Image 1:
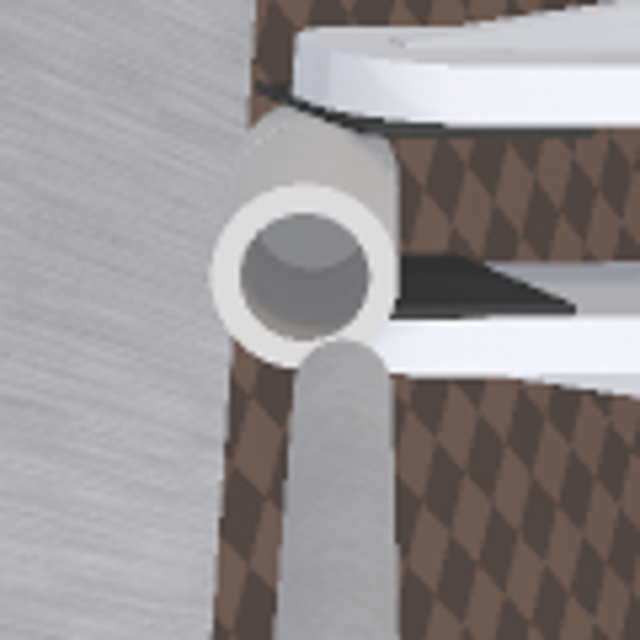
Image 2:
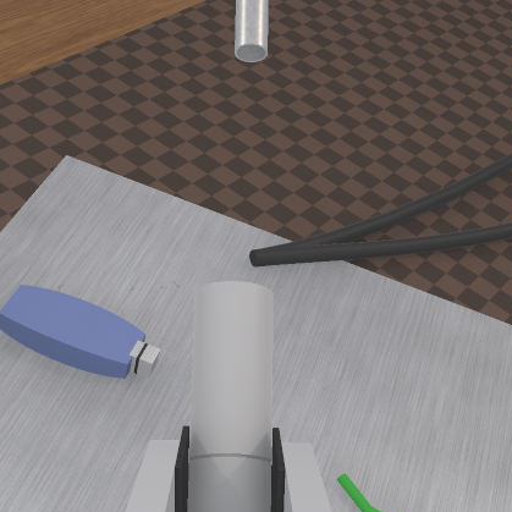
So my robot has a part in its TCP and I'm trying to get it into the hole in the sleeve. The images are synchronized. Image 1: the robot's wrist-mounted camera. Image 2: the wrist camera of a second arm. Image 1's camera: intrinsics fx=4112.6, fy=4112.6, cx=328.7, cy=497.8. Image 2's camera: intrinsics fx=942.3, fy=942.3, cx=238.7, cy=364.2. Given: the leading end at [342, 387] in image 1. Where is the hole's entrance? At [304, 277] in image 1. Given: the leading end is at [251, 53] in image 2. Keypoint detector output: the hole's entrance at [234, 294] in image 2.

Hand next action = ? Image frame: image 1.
Move the part 0.4 cm left and 0.2 cm down in the image. Then slide it straight in.
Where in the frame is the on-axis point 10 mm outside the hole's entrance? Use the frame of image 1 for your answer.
[301, 302]
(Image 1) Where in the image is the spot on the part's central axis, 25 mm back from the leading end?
[340, 476]
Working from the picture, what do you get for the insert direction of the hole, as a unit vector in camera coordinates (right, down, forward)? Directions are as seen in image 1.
[0.02, -0.24, 0.97]
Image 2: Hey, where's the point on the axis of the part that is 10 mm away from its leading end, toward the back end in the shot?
[252, 8]
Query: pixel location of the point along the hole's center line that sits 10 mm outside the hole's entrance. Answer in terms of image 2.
[235, 244]
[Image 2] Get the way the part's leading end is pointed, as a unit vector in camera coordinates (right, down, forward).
[-0.02, 0.97, -0.25]
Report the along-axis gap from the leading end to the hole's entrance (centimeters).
4.9
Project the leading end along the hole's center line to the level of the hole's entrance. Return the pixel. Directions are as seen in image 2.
[246, 288]
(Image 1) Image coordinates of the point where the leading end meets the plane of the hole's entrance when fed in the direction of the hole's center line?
[350, 252]
